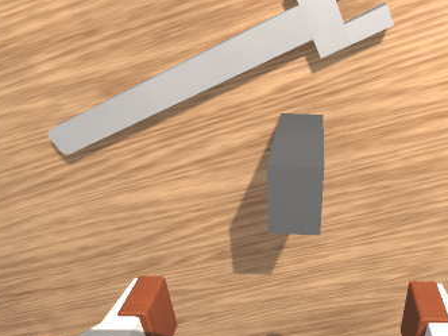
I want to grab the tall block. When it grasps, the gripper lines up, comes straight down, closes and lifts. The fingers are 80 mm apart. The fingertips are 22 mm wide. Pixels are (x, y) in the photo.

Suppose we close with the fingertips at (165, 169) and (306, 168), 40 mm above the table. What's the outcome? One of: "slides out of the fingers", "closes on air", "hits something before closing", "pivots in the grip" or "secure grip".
hits something before closing
